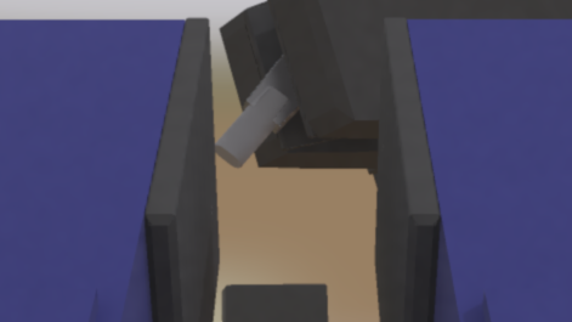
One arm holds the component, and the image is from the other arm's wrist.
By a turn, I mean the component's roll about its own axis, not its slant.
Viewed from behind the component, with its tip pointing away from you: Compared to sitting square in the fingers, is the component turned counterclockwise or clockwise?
Clockwise
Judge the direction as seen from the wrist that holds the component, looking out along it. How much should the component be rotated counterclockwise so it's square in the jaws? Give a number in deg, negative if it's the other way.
19
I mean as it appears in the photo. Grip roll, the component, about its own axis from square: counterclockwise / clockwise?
Counterclockwise
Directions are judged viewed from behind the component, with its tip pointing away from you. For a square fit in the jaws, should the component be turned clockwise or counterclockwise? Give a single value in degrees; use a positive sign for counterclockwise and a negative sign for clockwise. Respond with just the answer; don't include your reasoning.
19
